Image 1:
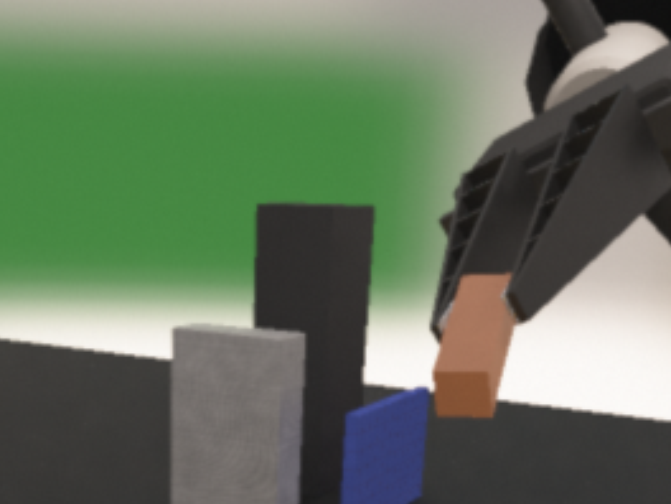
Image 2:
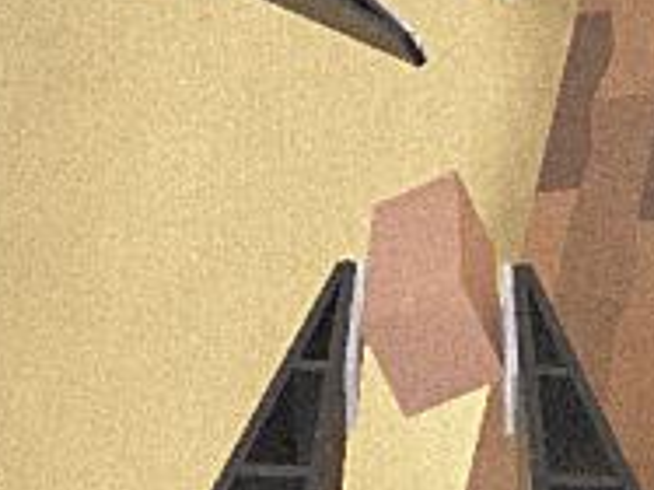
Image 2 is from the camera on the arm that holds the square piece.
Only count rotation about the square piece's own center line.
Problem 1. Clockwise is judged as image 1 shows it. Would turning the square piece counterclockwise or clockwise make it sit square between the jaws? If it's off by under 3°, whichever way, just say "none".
counterclockwise
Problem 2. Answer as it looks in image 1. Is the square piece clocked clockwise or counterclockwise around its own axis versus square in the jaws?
clockwise
